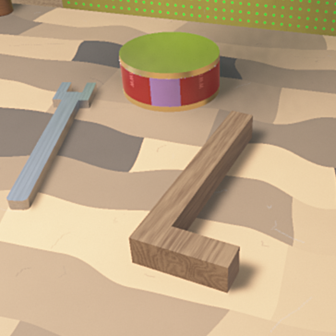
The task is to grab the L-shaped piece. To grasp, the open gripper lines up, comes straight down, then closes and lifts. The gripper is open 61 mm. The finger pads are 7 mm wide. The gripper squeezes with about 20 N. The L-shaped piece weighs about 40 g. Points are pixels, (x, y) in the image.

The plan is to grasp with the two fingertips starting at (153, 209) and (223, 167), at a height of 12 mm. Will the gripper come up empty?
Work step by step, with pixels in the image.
Way in: a finger hits the L-shaped piece at (221, 155).
Answer: Yes.
